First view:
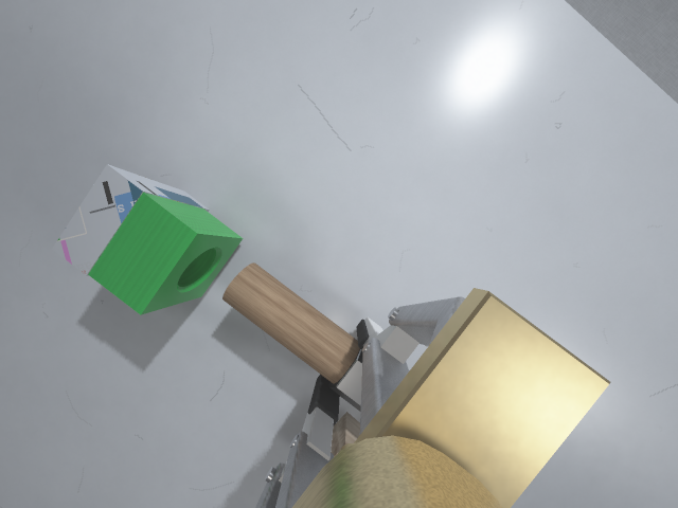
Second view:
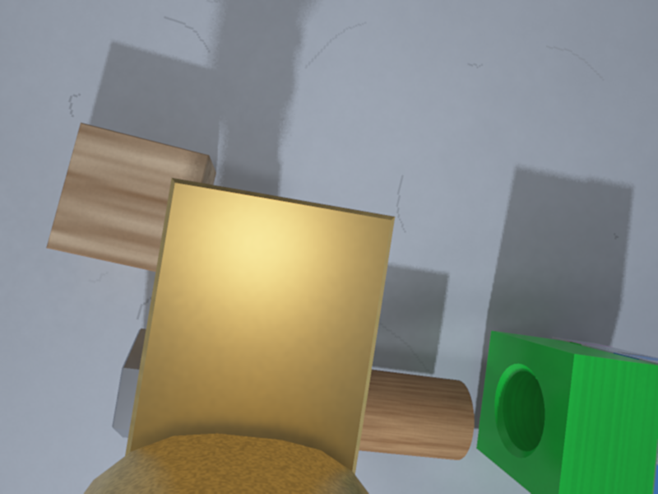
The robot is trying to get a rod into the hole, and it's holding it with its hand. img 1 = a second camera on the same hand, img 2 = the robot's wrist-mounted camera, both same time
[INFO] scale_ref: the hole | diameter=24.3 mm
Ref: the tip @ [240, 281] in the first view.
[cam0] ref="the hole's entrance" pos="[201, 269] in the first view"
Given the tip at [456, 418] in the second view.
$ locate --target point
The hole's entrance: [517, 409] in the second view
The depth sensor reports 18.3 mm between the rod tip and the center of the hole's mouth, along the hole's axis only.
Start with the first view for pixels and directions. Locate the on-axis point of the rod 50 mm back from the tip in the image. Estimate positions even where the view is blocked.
[318, 340]
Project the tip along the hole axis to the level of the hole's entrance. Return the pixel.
[211, 259]
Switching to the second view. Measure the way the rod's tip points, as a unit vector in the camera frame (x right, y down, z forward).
[0.98, 0.16, 0.14]
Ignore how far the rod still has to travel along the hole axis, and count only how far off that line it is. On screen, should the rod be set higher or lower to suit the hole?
higher
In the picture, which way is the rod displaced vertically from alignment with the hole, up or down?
Down
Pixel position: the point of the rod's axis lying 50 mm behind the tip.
[302, 401]
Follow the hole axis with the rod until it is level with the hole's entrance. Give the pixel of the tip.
[509, 424]
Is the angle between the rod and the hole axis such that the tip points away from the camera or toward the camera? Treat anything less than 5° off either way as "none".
none
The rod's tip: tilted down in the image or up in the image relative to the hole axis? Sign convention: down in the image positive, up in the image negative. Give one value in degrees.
0
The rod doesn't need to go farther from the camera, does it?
No, it doesn't.
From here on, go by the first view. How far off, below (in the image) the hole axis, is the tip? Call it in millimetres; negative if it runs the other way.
-6.9
